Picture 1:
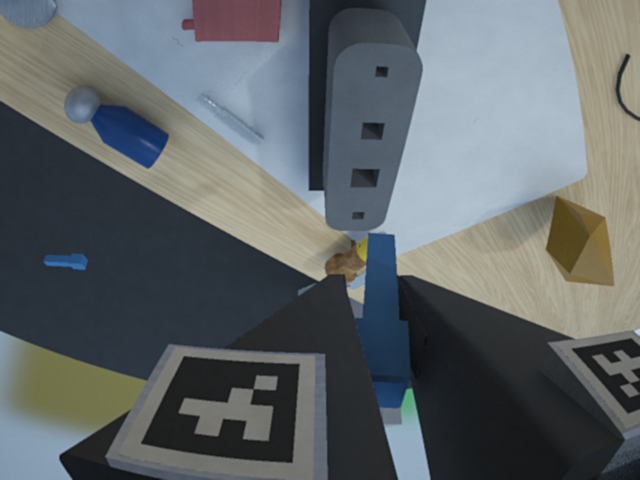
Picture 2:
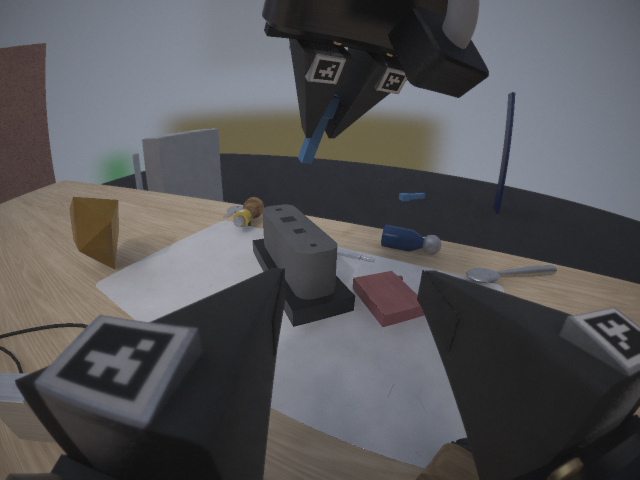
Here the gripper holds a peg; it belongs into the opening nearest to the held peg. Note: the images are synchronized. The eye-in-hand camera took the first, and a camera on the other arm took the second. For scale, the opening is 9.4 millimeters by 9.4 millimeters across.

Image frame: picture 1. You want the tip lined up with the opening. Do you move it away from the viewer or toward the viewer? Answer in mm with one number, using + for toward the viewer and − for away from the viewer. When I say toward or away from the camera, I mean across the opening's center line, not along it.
-1.1
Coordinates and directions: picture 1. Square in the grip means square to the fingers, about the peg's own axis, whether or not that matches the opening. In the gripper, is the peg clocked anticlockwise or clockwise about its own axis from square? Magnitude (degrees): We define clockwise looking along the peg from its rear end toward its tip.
anticlockwise, 2°
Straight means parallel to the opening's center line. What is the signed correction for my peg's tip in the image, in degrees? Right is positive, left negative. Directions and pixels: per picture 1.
-4°
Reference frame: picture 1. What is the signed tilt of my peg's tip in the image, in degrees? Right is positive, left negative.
4°
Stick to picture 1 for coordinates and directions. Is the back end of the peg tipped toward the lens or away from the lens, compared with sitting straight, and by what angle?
Toward the lens, 25°
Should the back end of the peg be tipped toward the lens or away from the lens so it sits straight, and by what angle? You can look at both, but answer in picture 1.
Away from the lens, 25°
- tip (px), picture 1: (380, 244)
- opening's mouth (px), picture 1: (372, 131)
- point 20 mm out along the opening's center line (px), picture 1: (379, 163)
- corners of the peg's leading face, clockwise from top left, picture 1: (368, 232), (394, 234), (392, 256), (366, 254)
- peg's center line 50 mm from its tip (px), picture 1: (377, 372)
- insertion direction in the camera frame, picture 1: [-0.03, -0.83, 0.56]
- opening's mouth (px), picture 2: (299, 230)
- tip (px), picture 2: (304, 160)
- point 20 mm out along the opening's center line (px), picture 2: (299, 207)
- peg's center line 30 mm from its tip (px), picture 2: (317, 125)
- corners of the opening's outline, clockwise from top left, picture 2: (292, 229), (302, 228), (307, 232), (296, 233)
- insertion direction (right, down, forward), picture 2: [-0.01, 0.91, 0.42]
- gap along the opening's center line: 57.6 mm
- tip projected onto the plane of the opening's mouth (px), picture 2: (304, 230)
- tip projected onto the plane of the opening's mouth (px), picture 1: (362, 131)
